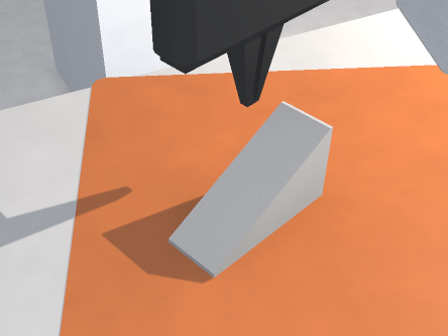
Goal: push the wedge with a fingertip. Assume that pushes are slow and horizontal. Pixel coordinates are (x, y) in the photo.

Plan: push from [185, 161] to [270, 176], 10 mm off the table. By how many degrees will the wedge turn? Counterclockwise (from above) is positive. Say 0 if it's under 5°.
-13
